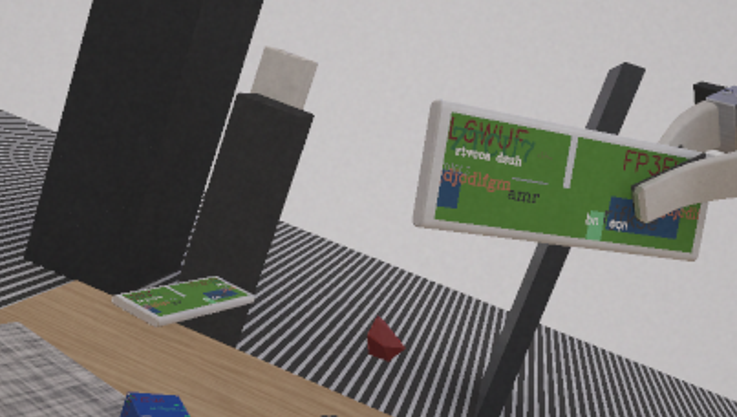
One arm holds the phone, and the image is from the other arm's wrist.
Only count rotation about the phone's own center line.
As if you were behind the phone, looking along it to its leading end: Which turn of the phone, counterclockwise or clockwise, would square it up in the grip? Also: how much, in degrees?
11.7° counterclockwise
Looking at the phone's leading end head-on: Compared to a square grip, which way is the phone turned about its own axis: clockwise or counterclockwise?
Counterclockwise
